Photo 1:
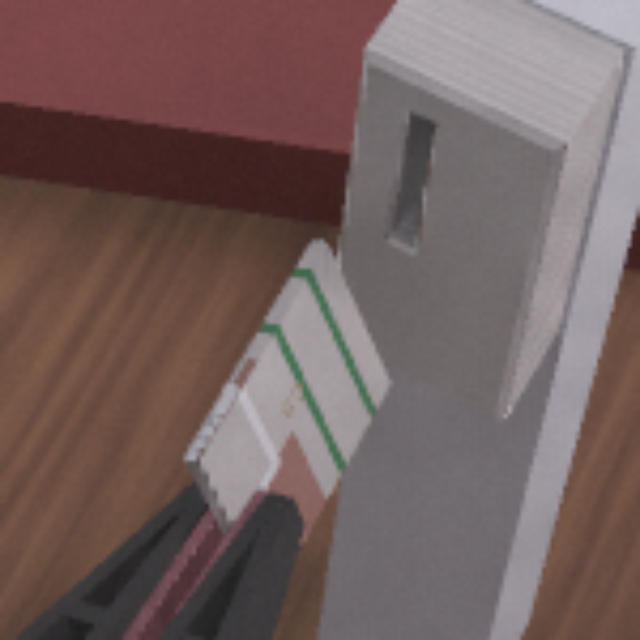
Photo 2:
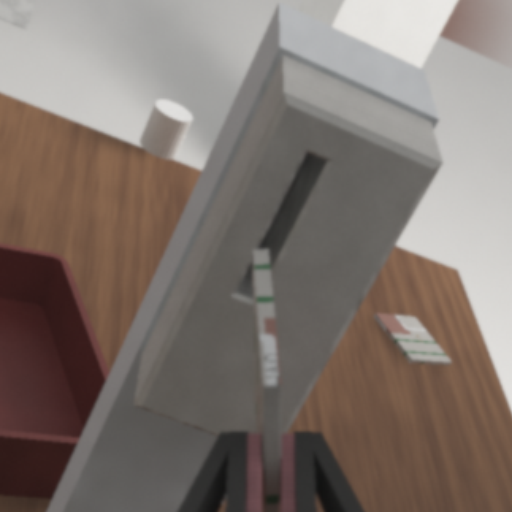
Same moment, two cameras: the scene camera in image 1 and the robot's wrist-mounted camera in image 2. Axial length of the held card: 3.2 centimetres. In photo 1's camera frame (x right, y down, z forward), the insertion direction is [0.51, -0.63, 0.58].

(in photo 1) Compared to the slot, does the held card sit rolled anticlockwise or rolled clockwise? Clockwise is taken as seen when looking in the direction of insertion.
anticlockwise
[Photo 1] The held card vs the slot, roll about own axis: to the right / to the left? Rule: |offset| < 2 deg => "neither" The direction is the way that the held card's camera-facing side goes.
left
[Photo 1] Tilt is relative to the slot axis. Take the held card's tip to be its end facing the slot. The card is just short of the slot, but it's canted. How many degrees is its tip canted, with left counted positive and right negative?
+3°
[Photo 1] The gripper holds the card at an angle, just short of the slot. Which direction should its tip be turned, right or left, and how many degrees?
Right, 3 degrees
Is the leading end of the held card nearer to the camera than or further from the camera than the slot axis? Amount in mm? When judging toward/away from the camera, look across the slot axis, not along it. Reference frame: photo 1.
8 mm further
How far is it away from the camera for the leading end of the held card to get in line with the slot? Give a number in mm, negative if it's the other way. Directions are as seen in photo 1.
-8
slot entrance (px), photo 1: (410, 184)
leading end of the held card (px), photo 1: (353, 312)
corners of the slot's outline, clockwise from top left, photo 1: (408, 113), (433, 125), (412, 252), (388, 240)
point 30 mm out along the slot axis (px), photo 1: (284, 374)
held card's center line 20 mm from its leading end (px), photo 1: (276, 446)
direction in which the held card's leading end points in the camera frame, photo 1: [0.46, -0.65, 0.60]
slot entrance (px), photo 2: (280, 230)
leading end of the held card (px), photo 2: (260, 324)
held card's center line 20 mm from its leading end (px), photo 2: (267, 407)
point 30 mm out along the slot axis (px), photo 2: (281, 338)
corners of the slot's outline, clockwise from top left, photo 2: (307, 153), (327, 162), (255, 302), (235, 294)
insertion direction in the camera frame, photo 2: [0.00, -0.57, 0.82]
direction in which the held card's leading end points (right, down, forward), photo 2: [-0.05, -0.59, 0.81]
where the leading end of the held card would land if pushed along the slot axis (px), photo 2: (261, 276)
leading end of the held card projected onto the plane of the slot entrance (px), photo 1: (408, 226)
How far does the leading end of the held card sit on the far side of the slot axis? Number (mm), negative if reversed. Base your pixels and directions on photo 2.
8
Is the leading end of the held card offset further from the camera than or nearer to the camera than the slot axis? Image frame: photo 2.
further
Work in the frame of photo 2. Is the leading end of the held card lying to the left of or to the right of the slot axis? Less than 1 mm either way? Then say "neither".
left
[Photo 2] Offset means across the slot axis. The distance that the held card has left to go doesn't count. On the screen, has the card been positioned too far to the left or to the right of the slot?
It has been positioned too far to the left.
